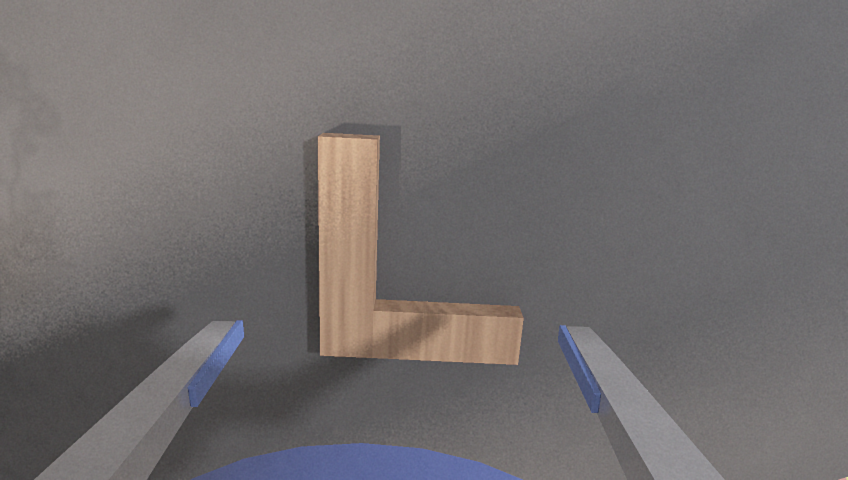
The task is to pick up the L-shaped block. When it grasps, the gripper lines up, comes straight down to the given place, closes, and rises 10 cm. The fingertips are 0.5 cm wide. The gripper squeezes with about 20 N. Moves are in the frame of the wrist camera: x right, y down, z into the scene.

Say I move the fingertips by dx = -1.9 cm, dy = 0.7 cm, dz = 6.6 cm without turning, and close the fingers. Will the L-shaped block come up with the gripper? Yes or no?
No

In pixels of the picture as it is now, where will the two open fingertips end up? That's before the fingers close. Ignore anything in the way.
(252, 319) and (467, 322)
